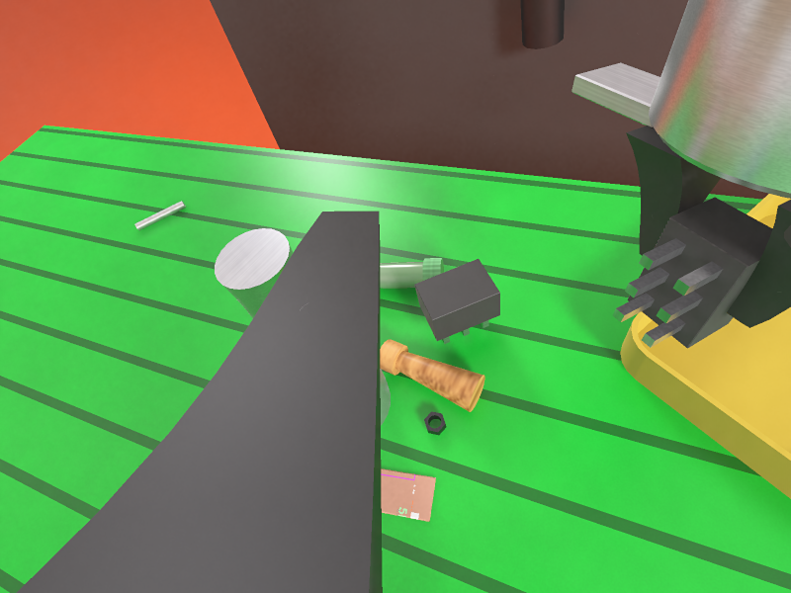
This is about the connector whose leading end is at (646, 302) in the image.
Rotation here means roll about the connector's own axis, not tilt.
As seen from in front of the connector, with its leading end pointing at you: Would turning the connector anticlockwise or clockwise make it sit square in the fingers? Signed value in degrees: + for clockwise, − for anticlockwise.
-2
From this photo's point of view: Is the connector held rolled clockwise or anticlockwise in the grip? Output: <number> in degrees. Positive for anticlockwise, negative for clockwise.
-2
